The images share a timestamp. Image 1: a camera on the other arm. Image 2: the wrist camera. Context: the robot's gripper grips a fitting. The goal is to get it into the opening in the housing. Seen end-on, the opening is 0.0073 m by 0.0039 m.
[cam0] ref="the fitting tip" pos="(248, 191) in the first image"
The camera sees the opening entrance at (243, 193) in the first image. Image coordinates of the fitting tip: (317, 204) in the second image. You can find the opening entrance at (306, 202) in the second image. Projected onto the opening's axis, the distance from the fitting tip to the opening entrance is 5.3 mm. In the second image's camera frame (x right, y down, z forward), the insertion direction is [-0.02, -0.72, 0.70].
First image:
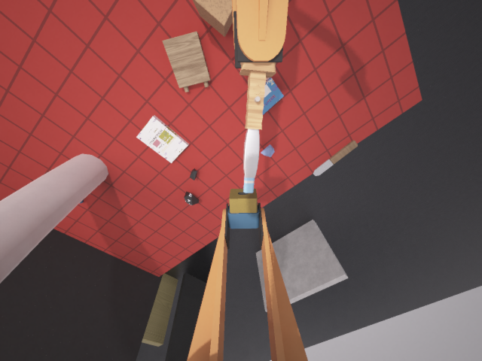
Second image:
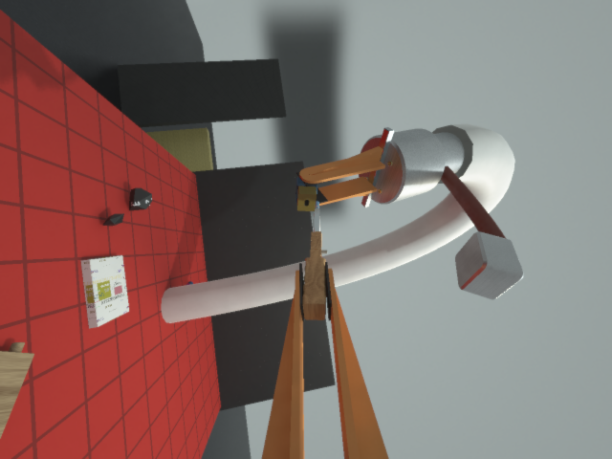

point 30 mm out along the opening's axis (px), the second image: (307, 227)
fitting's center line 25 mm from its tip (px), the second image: (316, 222)
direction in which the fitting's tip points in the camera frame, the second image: [0.05, -0.66, 0.75]
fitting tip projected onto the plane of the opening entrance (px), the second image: (317, 200)
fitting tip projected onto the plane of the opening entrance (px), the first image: (248, 199)
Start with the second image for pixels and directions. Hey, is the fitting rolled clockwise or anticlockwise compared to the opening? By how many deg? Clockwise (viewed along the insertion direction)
Hard to tell from this view: somewhere between 4° clockwise and 27° anticlockwise. I'd look again from closer, or from another side.
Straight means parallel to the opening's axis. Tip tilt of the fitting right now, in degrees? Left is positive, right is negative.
-4°
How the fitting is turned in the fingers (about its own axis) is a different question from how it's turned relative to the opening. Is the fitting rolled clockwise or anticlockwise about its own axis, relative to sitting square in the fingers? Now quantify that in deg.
Can't tell exactly from this view: somewhere between 7° clockwise and 24° anticlockwise. A closer look or another angle would help.
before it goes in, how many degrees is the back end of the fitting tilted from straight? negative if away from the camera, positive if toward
+5°
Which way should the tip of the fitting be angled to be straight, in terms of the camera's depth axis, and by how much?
Toward the camera, 5°
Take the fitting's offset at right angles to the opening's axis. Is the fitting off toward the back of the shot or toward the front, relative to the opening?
Toward the front
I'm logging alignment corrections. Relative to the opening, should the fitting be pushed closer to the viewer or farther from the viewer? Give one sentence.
It should be pushed farther from the viewer.
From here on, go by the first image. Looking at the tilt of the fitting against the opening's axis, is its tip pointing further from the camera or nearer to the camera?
nearer
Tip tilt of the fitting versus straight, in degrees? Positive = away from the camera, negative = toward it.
-5°
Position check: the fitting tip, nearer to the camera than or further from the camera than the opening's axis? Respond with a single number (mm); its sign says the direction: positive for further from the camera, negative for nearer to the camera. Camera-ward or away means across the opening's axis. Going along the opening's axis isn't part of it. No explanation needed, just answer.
-8.7
